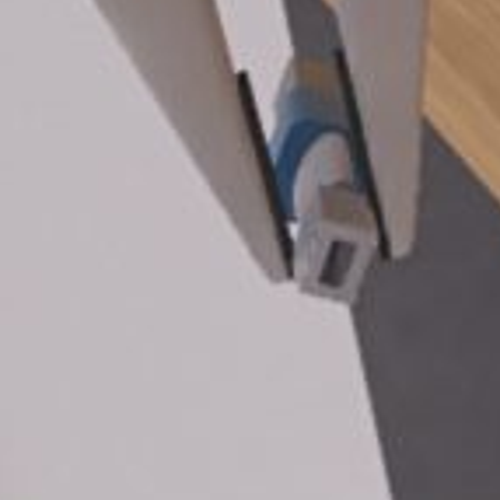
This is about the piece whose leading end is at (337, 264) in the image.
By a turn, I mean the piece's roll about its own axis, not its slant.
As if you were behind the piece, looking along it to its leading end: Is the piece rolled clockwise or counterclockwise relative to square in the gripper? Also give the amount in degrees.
31 degrees counterclockwise
